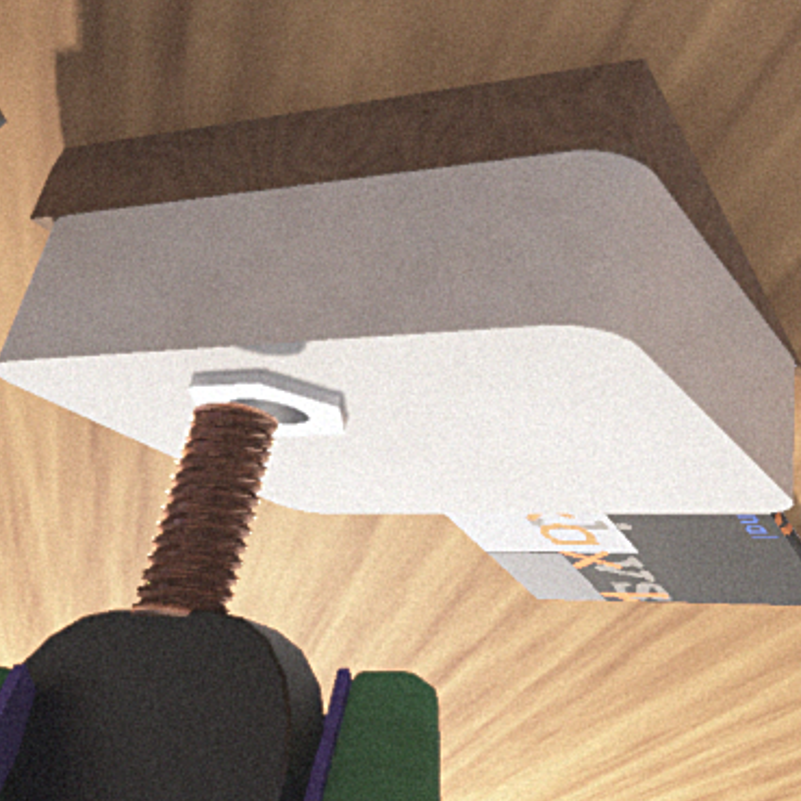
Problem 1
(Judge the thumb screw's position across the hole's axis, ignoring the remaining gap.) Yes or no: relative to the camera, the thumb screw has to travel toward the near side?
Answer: No
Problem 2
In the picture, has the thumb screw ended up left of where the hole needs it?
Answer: Yes
